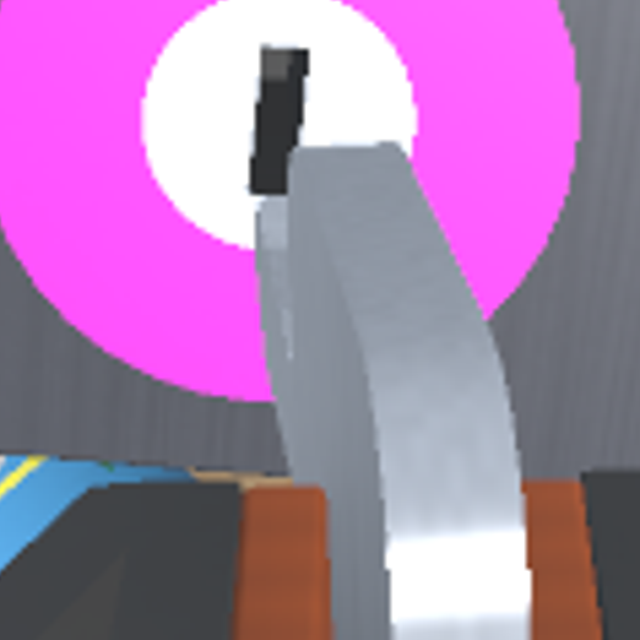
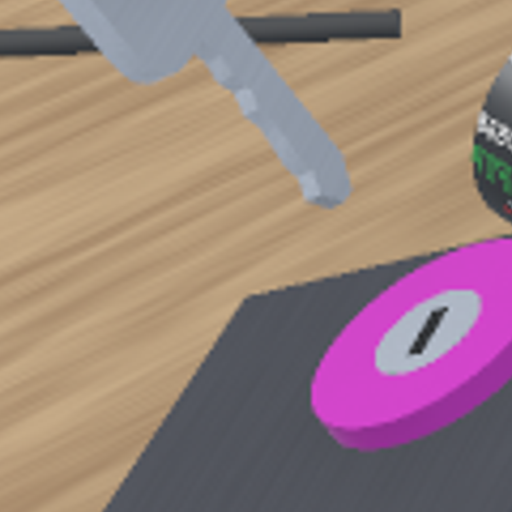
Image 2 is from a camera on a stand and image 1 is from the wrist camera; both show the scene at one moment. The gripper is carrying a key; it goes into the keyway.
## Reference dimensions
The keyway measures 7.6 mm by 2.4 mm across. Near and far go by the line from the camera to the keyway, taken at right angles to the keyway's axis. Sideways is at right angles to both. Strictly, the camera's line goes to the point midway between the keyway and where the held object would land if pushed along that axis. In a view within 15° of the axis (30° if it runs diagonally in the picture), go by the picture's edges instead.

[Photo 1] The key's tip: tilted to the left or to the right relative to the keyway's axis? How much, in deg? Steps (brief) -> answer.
Tip at [280, 253]
30 mm back along its center line: [364, 557]
If it were straight, that would be at [294, 552]
The difference has a component of 69.6 px to the right
At about 32.11 px/mm, that's 69.6 / 32.11 = 2.2 mm
Its tail end leans asin(2.2 / 30) = 4° that way, so its tip points to the left
=> left, 4 degrees
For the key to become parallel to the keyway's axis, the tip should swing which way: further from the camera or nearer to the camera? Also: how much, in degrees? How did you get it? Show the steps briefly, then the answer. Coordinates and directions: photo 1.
If it were straight, the key would be seen about 18° from end-on
It's seen about 19° from end-on
Its tail end leans 19 - 18 = 1° further from the camera, so its tip points nearer to the camera
=> further, 1 degree
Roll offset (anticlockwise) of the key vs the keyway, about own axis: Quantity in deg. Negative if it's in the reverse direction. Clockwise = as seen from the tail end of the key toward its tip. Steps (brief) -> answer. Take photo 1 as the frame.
Across its tip, its midline runs from [255, 254] to [305, 251]
Matched to the keyway, that would run from [255, 251] to [305, 254]
So it's rolled about 8° anticlockwise
=> +8
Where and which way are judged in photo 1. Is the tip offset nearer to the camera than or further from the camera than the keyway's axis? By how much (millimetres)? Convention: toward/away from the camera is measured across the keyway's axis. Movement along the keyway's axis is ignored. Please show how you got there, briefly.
Photo 1: tip at [280, 253], keyway at [278, 121]
Photo 2: tip at [340, 199], keyway at [427, 331]
Let g be the gap along the axis, d the offset away from photo 1's camera, and s the offset to the right in photo 1
s ≈ -0.2 mm
In photo 1 it looks 5.6 mm out along the axis: 0.26 g + 0.97 d = 5.6
In photo 2 it looks 16.7 mm out along the axis: 0.9 g + 0.35 d + 0.26 s = 16.7
Solving: g = 18.3 mm, d = 0.9 mm
=> further, 0.9 mm
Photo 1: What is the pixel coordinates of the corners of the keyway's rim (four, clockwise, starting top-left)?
[261, 44], [310, 48], [295, 197], [247, 193]
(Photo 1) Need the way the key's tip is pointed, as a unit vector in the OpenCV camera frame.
[-0.15, -0.39, 0.91]
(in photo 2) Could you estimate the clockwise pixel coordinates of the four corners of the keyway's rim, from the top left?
[433, 309], [450, 306], [422, 353], [405, 357]
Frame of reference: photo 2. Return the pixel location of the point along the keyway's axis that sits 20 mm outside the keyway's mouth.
[328, 192]
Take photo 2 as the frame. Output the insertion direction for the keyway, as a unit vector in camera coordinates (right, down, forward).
[0.48, 0.76, 0.43]
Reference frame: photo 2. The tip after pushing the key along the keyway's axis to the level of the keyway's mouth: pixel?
[431, 325]
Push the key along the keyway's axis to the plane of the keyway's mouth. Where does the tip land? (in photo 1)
[275, 138]
